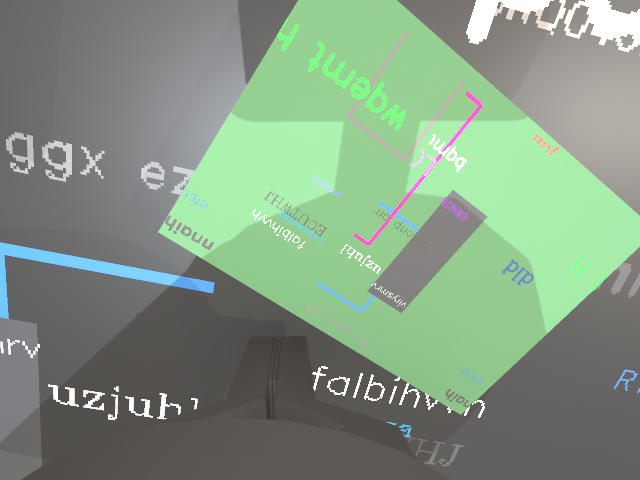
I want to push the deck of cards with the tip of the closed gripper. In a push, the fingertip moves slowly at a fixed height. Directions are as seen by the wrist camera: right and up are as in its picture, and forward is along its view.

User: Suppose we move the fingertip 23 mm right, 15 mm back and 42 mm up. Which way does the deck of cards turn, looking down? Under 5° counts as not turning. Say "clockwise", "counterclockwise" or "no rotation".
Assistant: clockwise

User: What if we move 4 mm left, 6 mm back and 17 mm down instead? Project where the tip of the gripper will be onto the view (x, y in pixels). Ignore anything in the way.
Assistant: (264, 432)

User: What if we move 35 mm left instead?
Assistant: (162, 366)

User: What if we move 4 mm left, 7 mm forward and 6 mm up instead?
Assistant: (268, 341)

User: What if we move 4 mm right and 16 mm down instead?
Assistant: (293, 419)
